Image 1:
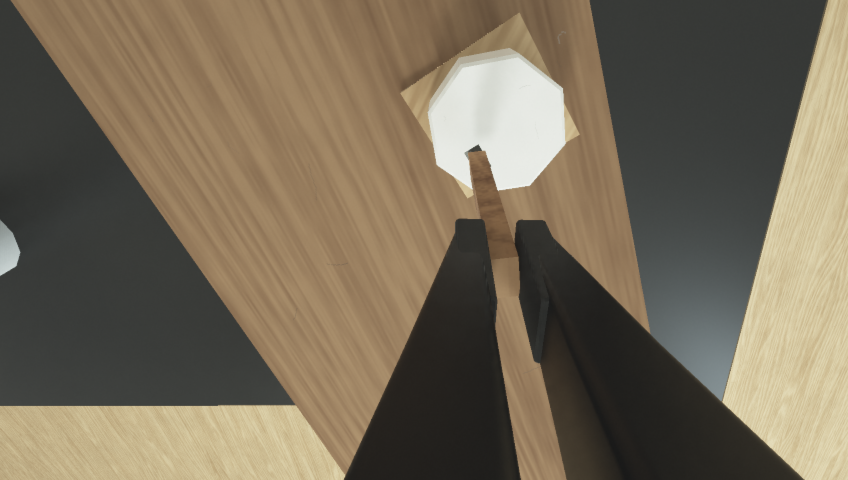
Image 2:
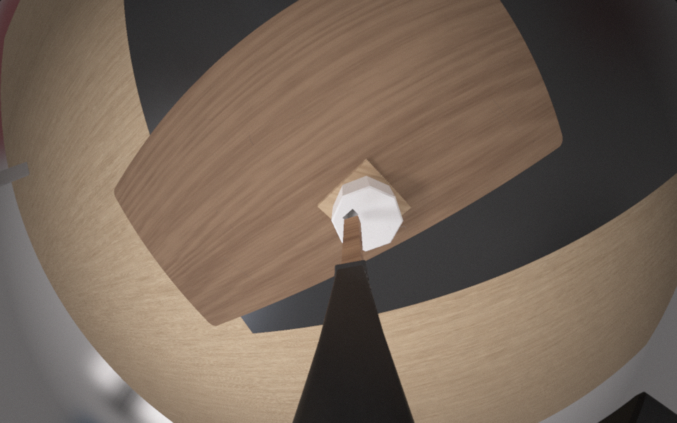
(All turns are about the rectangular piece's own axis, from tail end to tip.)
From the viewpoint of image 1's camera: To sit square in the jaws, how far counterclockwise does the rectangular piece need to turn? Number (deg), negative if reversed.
-7.9
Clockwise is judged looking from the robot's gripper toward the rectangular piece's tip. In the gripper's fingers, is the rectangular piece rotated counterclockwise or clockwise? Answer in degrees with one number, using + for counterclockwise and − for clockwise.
7.9
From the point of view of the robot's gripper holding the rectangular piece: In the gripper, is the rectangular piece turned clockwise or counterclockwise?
Counterclockwise
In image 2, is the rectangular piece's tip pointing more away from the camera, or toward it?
Away
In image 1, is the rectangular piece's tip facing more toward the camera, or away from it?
Away
